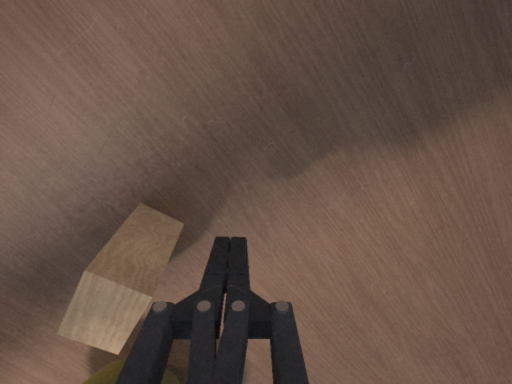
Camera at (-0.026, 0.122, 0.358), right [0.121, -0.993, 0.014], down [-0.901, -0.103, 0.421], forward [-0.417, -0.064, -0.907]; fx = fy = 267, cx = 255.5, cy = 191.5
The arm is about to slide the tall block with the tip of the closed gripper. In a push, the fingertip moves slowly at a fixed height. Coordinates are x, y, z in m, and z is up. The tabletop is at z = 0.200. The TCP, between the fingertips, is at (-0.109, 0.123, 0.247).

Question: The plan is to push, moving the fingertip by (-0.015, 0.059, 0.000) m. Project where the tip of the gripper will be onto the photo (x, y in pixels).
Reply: (112, 260)

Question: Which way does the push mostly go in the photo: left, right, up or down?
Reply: left

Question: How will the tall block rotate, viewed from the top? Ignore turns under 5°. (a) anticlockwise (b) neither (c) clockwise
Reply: a
